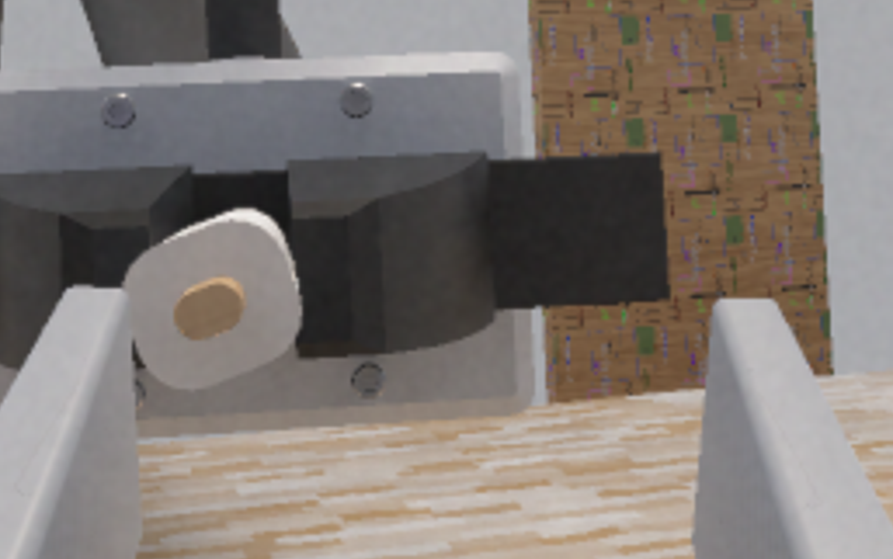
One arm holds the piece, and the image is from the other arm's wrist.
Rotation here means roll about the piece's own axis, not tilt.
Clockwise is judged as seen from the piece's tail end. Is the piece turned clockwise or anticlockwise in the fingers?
Clockwise
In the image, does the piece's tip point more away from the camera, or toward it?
Toward
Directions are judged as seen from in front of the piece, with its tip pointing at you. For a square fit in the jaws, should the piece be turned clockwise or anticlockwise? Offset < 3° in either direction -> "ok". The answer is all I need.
Clockwise
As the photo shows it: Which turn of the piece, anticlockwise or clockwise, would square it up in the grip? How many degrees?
19° clockwise
